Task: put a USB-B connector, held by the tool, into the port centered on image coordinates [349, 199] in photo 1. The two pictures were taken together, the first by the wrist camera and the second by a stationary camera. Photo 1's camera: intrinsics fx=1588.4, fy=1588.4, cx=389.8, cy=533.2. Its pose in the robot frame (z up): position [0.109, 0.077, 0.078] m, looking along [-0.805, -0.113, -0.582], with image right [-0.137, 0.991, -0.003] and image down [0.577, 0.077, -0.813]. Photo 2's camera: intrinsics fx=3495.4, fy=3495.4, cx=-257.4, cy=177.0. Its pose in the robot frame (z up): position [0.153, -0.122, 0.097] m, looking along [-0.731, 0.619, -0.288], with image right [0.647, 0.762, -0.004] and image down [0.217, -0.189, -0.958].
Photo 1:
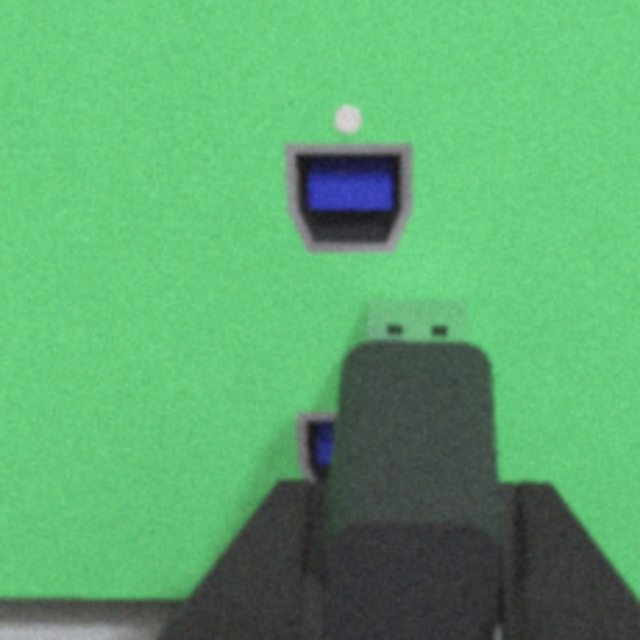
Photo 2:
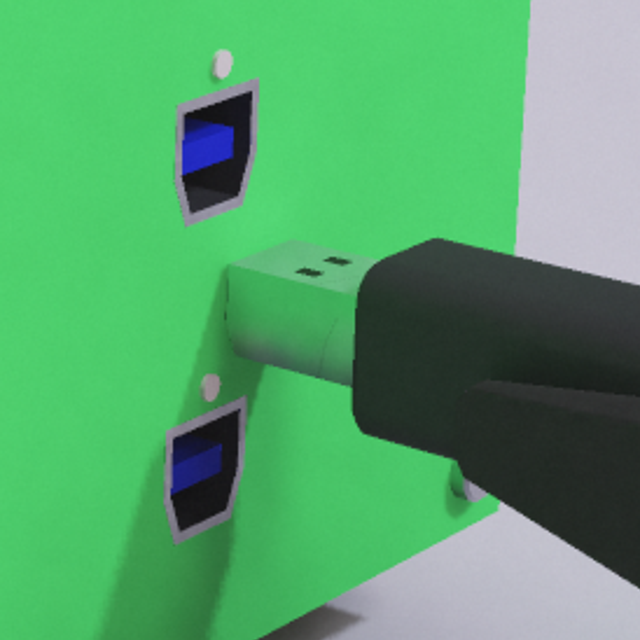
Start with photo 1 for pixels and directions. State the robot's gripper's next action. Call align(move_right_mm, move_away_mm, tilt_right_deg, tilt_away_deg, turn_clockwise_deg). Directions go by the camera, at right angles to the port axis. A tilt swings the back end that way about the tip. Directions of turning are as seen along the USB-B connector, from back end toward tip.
align(-6.0, -11.9, 1, 0, 0)
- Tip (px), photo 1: (418, 337)
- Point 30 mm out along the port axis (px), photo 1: (332, 393)
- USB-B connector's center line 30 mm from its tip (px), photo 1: (413, 548)
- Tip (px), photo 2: (256, 298)
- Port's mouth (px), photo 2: (216, 153)
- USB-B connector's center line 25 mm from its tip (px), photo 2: (558, 376)
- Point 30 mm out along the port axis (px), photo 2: (593, 240)
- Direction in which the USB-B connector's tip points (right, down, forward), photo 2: [-0.73, -0.19, 0.66]
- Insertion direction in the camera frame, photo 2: [-0.73, -0.19, 0.65]
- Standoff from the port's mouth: 0.2 mm
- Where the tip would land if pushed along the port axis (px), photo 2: (254, 297)
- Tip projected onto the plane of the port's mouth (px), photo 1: (418, 335)
